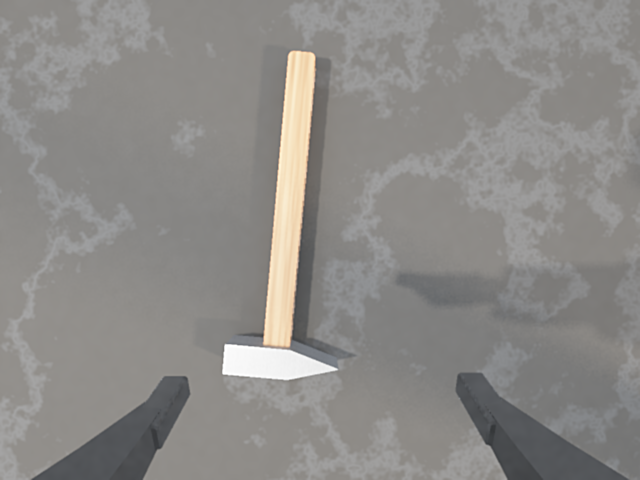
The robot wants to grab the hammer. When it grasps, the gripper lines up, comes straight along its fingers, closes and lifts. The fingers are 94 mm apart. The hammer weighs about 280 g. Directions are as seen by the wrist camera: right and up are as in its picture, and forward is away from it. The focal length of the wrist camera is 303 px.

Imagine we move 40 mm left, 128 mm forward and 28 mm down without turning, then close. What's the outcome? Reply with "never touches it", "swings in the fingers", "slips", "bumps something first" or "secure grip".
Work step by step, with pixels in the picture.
Open fingertips: (209, 342) and (330, 341)
Their height above the table: 10 mm
Way in: clear.
The fingers overlap it by 13 mm from their tips.
Width at the pads: 61 mm
Once gripped, the pads press on it about 10° from head-on.
Weight: about 280 g
Center of mass: (275, 334)
The pads can hold that.
Answer: secure grip
